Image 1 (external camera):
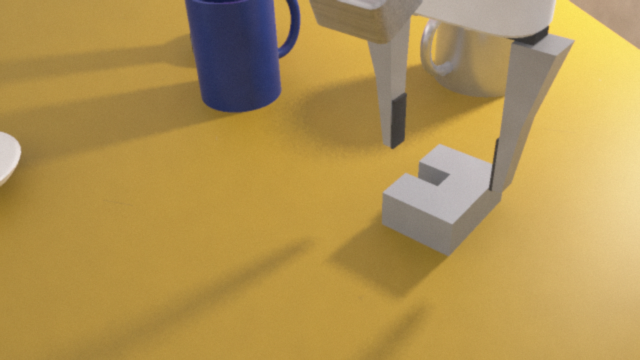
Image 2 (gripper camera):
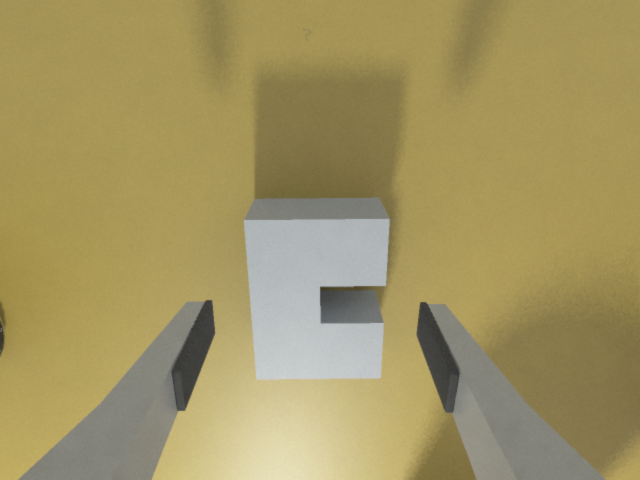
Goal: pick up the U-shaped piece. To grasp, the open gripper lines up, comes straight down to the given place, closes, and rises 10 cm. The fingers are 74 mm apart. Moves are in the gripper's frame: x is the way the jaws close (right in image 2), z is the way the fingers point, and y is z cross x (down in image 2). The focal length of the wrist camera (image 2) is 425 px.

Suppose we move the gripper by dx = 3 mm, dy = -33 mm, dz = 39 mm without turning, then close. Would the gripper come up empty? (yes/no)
no
